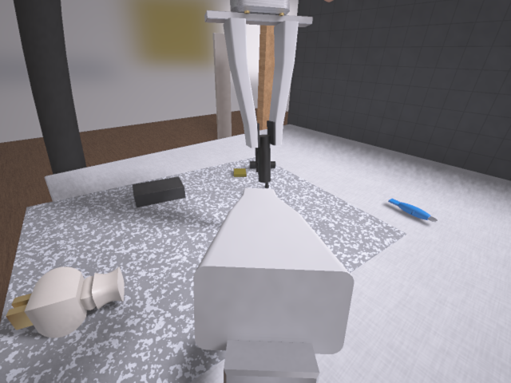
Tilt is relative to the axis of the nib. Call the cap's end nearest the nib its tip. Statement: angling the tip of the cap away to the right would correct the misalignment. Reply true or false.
false
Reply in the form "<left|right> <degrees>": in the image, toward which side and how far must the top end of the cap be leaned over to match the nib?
right 4
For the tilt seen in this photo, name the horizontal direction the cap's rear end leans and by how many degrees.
Left, 4°
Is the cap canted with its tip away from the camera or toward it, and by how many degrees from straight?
Tip toward the camera, 6°
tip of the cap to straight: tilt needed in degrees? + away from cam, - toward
+6°
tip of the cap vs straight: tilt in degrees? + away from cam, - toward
-6°
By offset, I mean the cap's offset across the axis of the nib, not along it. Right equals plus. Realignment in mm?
3 mm
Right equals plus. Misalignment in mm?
-3 mm
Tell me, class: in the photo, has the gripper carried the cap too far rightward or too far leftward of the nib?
It has carried it too far leftward.
